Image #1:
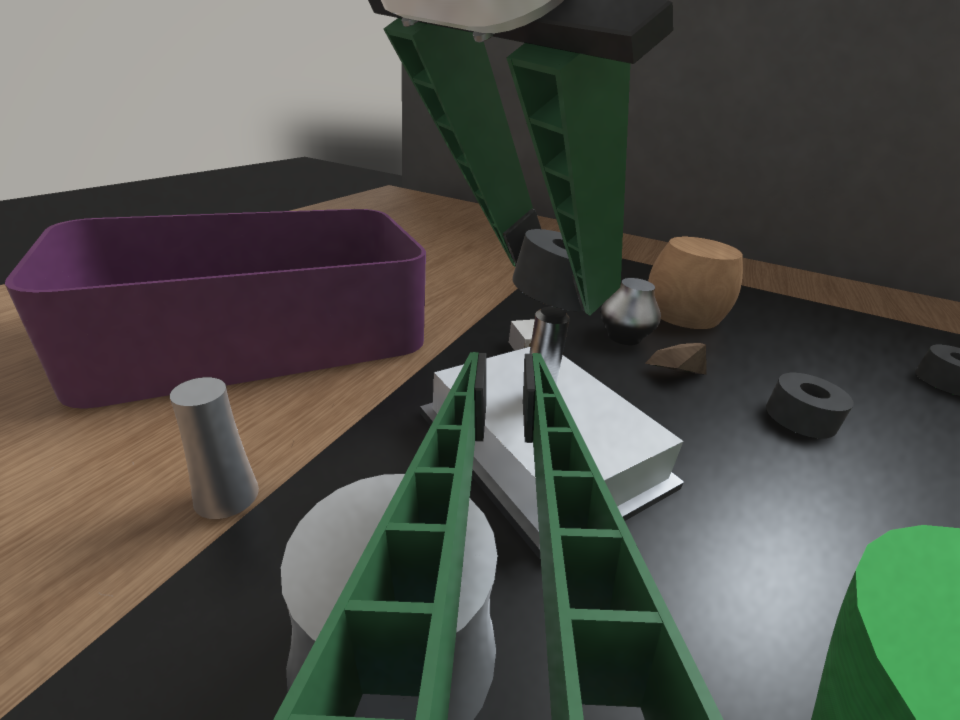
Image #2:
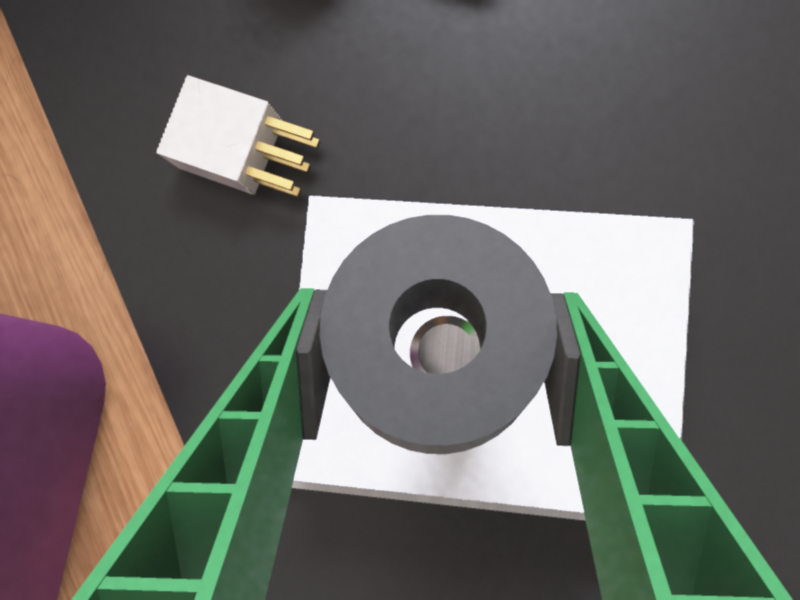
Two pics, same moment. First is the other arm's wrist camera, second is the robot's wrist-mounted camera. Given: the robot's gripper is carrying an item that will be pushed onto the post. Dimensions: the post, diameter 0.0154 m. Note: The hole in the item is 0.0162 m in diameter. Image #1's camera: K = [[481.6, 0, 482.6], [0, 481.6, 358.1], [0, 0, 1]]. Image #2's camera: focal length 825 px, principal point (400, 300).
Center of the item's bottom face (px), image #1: (555, 290)
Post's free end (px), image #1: (553, 312)
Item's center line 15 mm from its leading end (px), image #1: (566, 258)
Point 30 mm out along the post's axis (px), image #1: (564, 246)
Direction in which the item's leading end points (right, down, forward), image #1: [-0.24, 0.84, 0.49]
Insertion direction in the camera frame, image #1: [-0.08, 0.85, 0.52]
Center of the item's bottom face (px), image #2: (437, 349)
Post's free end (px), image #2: (446, 352)
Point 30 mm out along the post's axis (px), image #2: (433, 342)
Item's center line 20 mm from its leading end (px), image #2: (437, 326)
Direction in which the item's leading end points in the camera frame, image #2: [0.04, 0.25, 0.97]
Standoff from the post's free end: 9.9 mm
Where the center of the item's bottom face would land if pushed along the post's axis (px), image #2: (441, 352)
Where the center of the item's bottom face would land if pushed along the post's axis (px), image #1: (551, 311)
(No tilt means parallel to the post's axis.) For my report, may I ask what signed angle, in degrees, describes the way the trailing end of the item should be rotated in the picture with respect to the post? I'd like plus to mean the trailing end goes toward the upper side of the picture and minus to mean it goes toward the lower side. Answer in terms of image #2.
-8°
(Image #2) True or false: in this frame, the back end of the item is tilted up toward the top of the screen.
True
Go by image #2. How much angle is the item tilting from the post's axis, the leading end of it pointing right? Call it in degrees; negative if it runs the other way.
-5
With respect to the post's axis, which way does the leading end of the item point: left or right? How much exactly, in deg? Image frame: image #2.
Left, 5 degrees
